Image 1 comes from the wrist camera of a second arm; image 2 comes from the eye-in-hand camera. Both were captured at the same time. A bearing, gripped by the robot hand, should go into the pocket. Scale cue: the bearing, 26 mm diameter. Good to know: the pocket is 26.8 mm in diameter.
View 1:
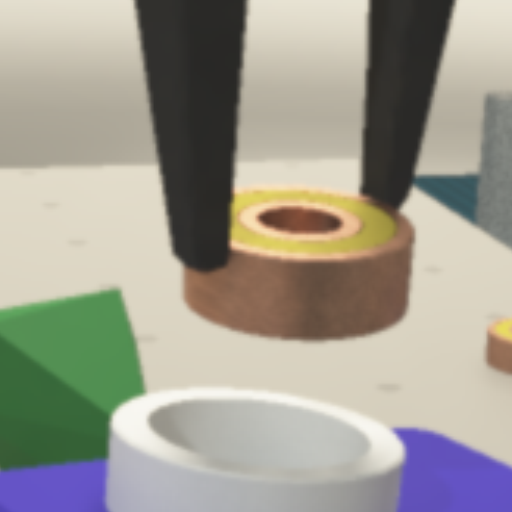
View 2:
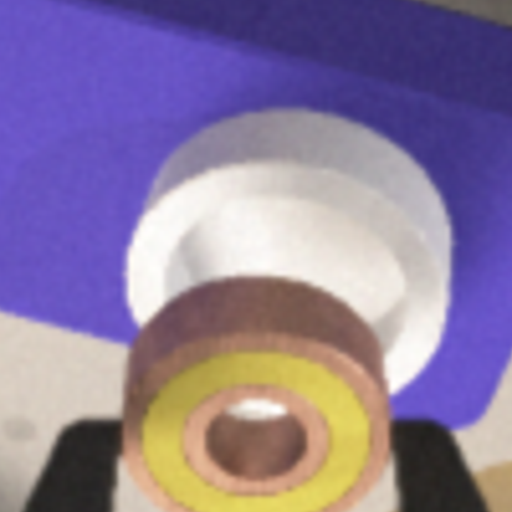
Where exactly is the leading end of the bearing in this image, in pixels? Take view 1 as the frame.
(295, 297)
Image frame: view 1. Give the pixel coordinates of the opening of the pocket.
(259, 430)
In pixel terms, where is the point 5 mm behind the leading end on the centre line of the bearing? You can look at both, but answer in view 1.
(298, 256)
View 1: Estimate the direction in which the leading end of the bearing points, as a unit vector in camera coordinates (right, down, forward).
[-0.08, 0.86, 0.50]
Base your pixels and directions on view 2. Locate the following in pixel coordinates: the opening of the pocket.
(284, 298)
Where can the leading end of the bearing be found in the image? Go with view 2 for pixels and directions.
(256, 381)
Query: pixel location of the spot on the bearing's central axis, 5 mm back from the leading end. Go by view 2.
(256, 413)
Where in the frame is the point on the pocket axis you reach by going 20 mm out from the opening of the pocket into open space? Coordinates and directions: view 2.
(257, 424)
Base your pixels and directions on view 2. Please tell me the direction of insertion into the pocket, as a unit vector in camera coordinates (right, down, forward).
[0.15, -0.65, 0.75]
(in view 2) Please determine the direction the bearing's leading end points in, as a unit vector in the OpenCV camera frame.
[0.00, -0.61, 0.79]
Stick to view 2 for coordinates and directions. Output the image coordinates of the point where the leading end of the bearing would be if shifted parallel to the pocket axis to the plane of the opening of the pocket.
(278, 279)
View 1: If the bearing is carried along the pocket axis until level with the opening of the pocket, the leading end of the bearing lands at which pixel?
(279, 435)
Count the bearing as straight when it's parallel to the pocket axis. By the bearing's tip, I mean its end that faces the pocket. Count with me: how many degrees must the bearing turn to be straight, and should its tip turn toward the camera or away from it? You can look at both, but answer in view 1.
8 degrees, toward the camera.
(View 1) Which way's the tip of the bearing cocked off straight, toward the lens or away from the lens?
Away
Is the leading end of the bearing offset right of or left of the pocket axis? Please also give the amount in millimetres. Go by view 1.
right, 2.4 mm
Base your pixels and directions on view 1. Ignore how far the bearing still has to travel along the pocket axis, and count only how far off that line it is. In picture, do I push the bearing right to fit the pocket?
No
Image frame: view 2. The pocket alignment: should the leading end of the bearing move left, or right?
right
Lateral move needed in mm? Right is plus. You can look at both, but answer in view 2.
1.0 mm
